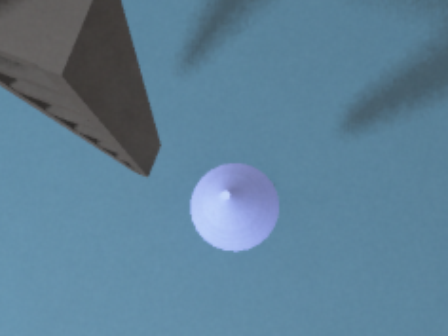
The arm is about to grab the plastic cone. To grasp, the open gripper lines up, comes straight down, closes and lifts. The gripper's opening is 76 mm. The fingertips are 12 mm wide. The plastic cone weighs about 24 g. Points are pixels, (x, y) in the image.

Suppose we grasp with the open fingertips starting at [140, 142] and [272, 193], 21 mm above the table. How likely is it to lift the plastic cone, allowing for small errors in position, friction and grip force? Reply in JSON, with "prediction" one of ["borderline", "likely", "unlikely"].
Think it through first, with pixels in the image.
Way in: clear.
The fingers overlap it by 9 mm from their tips.
They meet a corner or a slope.
That's too steep for friction to hold.
Answer: {"prediction": "unlikely"}
